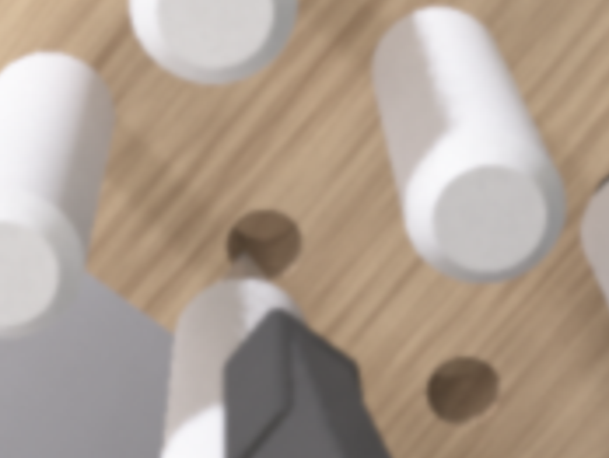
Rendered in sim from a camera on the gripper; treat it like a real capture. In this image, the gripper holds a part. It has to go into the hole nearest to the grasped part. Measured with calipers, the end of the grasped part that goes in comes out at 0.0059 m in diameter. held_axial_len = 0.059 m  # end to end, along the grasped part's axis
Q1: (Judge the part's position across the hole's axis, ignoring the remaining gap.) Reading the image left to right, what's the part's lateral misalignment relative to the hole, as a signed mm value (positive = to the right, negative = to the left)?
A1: -2.2 mm

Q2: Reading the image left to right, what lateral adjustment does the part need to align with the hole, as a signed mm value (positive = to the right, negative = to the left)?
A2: +2.2 mm

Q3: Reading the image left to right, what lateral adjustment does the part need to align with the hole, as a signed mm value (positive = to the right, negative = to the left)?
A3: +2.2 mm
